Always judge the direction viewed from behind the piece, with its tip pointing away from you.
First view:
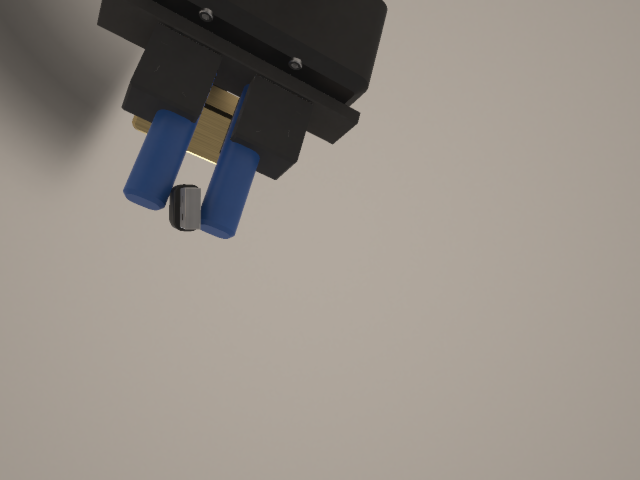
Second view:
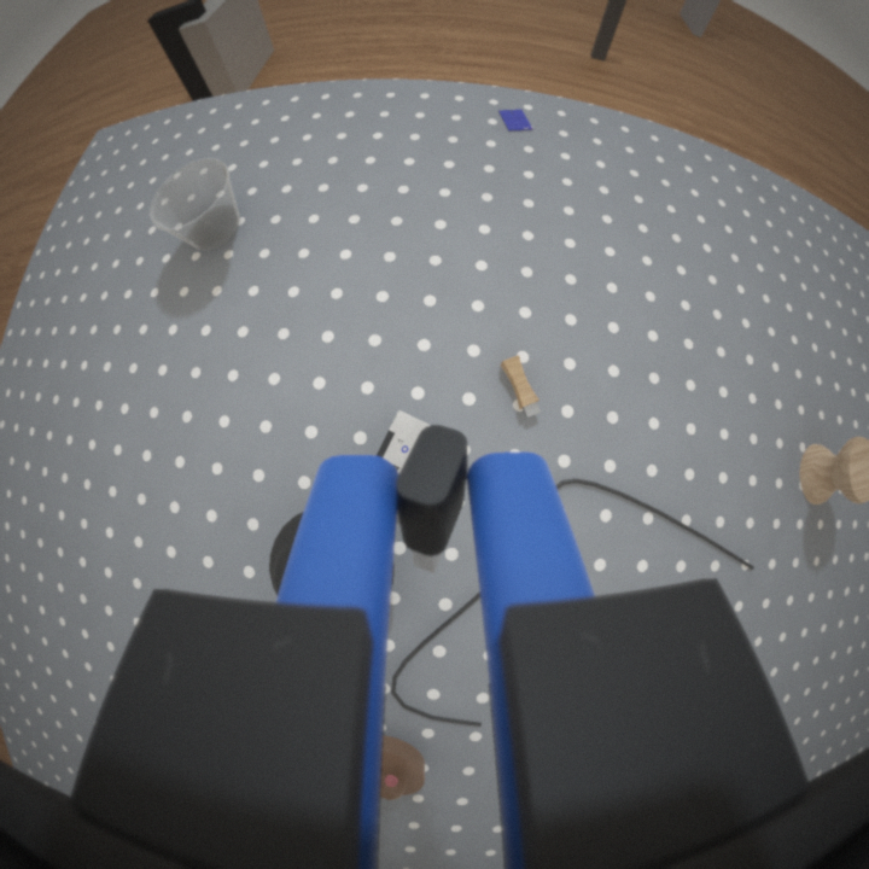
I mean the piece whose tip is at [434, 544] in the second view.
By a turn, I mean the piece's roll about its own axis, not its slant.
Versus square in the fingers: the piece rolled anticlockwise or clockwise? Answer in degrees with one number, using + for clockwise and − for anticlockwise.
+22

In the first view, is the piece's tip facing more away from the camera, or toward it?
toward

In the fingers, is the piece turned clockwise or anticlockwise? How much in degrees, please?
clockwise, 22°
